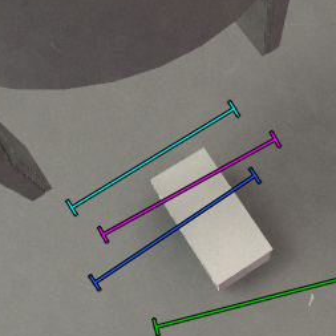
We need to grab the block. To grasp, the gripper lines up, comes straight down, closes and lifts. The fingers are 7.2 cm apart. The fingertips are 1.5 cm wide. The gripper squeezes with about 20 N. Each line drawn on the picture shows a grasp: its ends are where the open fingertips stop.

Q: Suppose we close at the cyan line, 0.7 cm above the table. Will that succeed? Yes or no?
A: No
